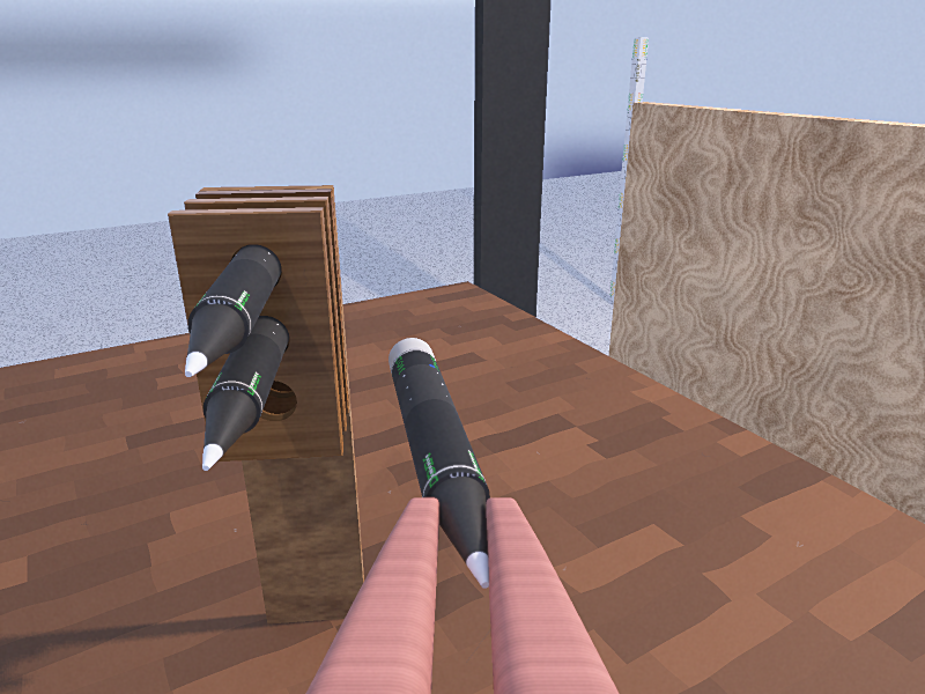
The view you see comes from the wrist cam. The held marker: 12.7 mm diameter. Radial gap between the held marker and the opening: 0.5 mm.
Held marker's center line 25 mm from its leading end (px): (423, 396)
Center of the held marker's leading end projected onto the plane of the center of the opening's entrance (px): (409, 347)
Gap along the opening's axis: 7 mm
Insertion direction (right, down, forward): [-0.09, -0.40, 0.91]
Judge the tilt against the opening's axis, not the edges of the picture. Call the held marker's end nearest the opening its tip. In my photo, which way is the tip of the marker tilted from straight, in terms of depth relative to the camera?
Away from the camera
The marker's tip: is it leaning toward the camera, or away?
away
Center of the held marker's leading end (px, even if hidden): (410, 357)
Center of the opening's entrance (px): (273, 401)
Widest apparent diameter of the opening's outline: 47 px
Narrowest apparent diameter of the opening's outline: 40 px
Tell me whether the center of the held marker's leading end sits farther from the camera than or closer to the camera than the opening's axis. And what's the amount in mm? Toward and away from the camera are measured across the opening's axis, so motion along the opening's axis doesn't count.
24 mm closer
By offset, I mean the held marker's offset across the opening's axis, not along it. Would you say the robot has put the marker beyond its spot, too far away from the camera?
No
